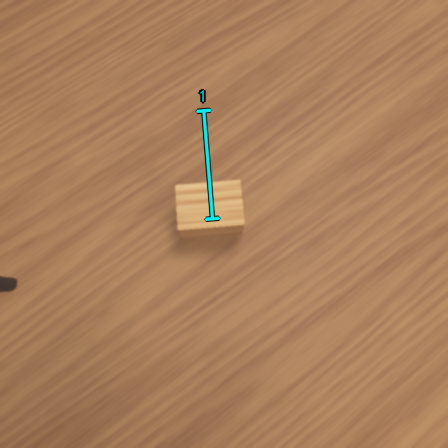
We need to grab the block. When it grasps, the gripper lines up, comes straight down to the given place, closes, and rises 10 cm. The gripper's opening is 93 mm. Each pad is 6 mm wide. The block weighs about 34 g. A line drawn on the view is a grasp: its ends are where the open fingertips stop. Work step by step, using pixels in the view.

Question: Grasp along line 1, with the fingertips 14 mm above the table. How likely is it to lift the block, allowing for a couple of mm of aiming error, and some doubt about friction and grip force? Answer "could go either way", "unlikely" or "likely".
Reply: Open fingertips: (203, 110) and (212, 218)
Way in: a finger hits the block at (207, 211).
Answer: unlikely
